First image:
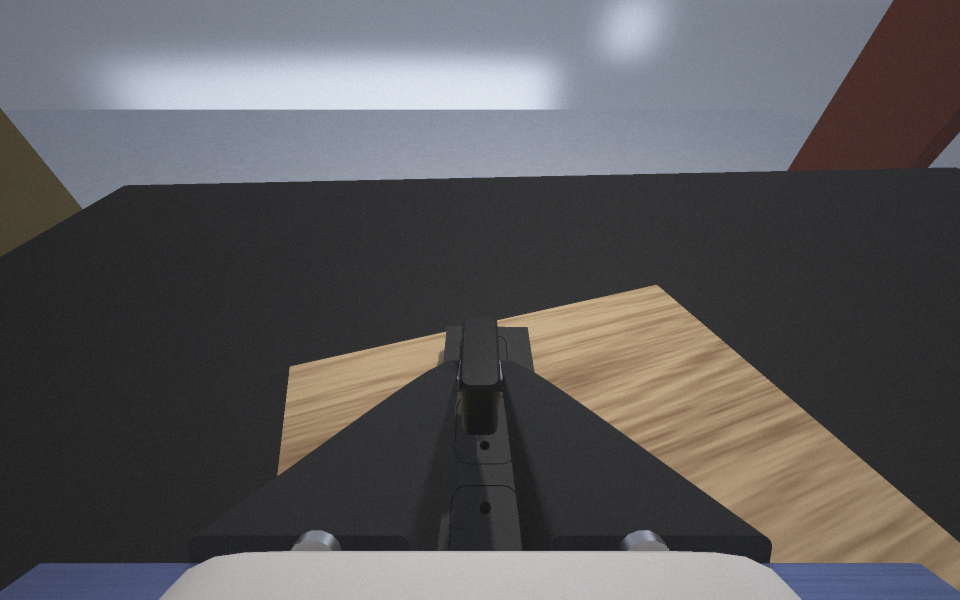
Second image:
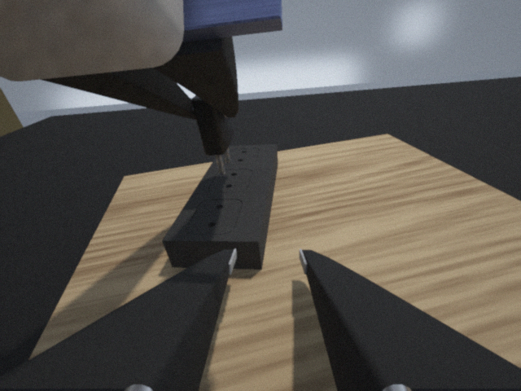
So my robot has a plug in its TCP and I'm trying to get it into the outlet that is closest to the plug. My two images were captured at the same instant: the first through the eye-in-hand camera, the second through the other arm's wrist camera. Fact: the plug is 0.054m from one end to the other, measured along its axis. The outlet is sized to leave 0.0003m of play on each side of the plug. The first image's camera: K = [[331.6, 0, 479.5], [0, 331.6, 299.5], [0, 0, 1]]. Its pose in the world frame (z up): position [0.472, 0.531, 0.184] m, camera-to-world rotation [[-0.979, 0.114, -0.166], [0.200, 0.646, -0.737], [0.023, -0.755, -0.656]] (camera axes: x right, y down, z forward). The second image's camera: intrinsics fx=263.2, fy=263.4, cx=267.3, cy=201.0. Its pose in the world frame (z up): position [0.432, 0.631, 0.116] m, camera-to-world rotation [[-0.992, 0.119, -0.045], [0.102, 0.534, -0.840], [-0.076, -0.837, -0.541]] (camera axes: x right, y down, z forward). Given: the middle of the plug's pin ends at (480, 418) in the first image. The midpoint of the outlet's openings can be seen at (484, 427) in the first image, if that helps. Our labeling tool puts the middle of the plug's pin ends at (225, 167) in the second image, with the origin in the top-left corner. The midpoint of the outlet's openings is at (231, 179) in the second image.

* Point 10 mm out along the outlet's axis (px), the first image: (485, 417)
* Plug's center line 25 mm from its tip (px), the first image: (480, 390)
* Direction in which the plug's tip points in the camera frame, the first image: [0.00, 0.74, 0.68]
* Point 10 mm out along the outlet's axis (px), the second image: (229, 168)
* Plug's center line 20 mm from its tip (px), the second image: (220, 142)
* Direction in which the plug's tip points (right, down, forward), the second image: [0.10, 0.82, 0.56]
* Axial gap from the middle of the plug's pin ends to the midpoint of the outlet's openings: 11.0 mm
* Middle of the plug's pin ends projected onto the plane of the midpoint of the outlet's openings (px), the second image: (227, 180)
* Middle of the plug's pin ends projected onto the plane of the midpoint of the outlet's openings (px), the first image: (479, 429)
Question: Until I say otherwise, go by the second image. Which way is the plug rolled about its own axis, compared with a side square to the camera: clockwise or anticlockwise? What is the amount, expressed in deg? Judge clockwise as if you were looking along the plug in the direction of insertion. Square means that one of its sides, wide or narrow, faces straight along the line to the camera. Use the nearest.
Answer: 18.5° clockwise
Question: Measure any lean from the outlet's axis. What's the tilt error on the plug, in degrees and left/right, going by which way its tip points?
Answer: 1.7° right
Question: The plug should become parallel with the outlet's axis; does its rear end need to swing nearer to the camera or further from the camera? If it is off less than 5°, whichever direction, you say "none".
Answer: none
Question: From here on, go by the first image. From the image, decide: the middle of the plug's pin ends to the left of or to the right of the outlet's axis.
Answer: Left
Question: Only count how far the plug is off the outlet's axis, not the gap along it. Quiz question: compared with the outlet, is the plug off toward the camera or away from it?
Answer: Toward it
